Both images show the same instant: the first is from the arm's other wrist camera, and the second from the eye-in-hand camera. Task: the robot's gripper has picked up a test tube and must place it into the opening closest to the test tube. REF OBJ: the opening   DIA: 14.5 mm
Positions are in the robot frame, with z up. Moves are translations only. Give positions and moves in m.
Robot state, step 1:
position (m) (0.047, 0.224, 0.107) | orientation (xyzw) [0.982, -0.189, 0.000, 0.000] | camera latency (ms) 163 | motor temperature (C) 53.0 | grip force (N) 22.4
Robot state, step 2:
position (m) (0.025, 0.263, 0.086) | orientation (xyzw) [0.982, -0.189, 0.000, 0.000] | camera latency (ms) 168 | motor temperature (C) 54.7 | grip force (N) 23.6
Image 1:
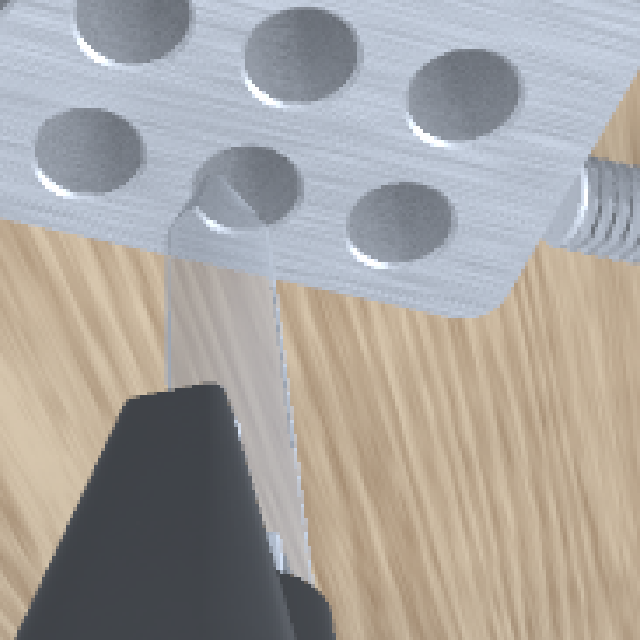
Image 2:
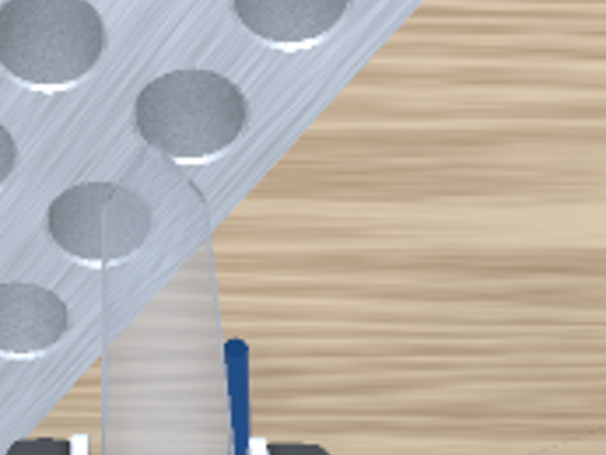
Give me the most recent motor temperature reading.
54.7 C

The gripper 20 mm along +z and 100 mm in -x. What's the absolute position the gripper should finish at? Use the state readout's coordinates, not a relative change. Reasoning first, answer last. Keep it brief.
Now at (0.025, 0.263, 0.086)
Move by (-0.100, 0.000, 0.020)
x: 0.025 - 0.100 = -0.075
y: 0.263 + 0.000 = 0.263
z: 0.086 + 0.020 = 0.106
Final answer: (-0.075, 0.263, 0.106)
